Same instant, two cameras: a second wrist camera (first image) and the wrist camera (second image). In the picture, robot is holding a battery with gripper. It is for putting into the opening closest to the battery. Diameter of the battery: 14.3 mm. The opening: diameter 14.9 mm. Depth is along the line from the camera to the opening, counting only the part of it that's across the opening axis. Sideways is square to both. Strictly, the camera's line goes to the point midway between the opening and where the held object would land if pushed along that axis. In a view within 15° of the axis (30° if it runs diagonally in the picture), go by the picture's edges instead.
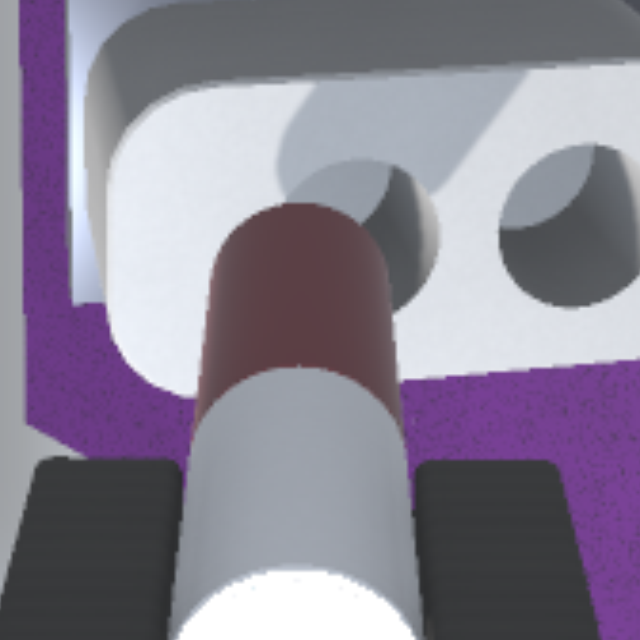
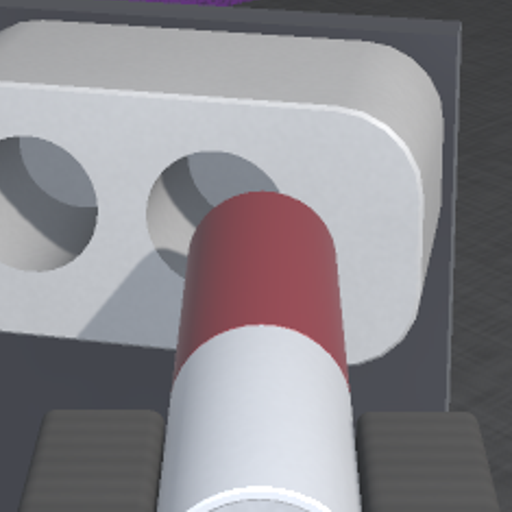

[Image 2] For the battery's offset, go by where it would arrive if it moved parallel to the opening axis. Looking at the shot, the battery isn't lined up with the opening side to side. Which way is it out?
Right
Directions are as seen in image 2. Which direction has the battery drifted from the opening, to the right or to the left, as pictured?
It has drifted to the right.
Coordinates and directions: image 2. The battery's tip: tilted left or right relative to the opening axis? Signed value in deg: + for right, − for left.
-10
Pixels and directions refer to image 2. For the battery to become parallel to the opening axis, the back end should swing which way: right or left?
left
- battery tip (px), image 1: x=299, y=285
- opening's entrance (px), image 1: x=355, y=243
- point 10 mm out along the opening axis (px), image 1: x=382, y=294
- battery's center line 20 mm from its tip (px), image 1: x=298, y=411
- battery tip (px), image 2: x=262, y=260
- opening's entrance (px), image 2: x=216, y=220
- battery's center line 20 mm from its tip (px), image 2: x=260, y=362
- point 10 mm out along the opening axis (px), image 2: x=193, y=262
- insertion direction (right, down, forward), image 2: [0.18, -0.16, 0.97]
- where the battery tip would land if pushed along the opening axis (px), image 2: x=277, y=228
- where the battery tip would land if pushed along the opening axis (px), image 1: x=282, y=246
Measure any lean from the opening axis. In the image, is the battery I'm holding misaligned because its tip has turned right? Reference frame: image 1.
Yes
